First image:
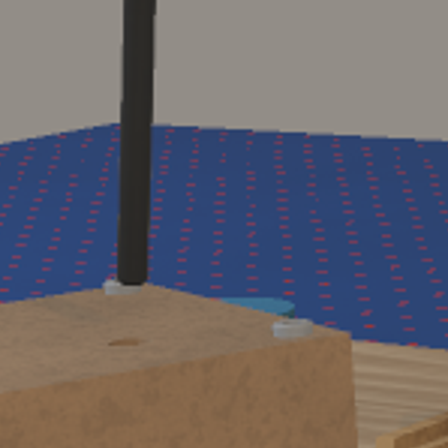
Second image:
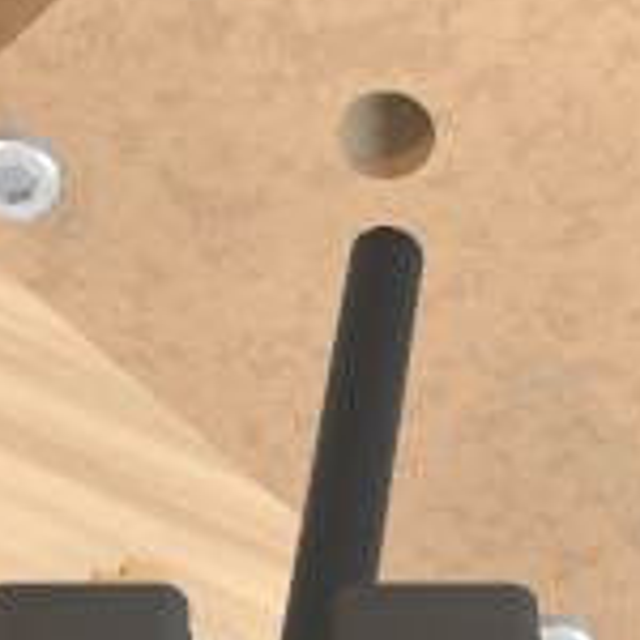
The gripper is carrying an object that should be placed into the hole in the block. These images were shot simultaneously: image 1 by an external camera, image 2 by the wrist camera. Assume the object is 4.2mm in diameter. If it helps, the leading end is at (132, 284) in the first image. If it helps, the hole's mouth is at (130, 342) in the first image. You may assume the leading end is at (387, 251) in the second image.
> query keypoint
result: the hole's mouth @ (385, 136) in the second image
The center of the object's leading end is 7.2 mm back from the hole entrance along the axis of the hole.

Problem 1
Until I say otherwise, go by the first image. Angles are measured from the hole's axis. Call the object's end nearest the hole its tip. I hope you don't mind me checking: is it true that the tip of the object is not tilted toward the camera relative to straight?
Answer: Yes

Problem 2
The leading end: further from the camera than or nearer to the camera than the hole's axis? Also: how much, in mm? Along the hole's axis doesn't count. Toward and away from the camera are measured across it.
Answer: further, 3 mm

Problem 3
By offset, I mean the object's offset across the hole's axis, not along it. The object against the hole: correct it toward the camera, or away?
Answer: toward the camera

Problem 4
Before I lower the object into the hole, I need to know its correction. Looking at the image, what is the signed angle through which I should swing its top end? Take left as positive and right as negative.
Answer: 6°

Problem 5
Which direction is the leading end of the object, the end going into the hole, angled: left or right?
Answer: left
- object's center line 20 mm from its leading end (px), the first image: (136, 134)
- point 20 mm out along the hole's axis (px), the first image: (119, 191)
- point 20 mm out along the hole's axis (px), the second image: (390, 342)
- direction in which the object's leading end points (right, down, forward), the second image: [0.09, -0.73, 0.68]
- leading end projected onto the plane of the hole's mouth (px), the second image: (386, 181)
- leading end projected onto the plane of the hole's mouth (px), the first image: (136, 337)

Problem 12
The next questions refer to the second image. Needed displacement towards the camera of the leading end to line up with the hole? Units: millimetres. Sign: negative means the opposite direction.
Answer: 3

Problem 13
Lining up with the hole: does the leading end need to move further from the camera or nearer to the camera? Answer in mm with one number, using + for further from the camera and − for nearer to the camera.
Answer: -3

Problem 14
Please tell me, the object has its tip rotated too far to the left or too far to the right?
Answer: Too far to the right.

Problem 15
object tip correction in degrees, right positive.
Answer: -6
